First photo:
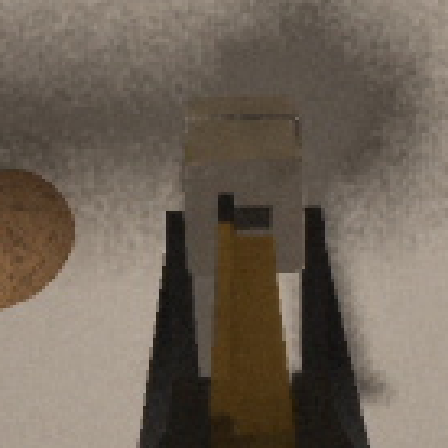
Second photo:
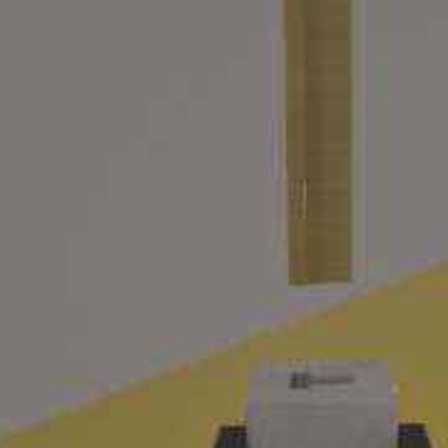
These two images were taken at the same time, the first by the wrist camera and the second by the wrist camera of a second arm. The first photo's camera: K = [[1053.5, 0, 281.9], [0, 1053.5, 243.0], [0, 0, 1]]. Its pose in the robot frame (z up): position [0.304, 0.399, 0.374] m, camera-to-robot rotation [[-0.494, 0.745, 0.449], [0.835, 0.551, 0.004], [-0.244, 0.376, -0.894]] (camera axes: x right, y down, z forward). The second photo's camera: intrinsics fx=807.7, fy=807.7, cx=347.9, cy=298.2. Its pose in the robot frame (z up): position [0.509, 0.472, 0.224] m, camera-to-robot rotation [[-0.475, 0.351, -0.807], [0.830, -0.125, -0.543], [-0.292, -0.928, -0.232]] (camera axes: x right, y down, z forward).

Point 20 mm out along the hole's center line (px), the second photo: (320, 266)
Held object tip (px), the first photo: (245, 247)
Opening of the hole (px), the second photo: (321, 379)
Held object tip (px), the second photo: (320, 280)
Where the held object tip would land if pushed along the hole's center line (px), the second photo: (321, 379)
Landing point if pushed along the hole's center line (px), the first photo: (244, 218)
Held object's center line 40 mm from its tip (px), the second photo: (318, 36)
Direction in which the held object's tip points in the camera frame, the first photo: [-0.05, -0.34, 0.94]
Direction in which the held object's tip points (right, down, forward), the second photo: [0.00, 0.98, 0.19]
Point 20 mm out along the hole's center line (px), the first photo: (245, 252)
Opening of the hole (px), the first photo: (244, 218)
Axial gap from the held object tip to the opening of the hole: 17 mm
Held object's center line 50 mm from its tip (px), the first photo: (250, 363)
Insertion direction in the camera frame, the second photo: [0.00, 0.98, 0.19]
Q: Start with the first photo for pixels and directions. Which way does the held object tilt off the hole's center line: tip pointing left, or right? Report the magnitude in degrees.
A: 0°
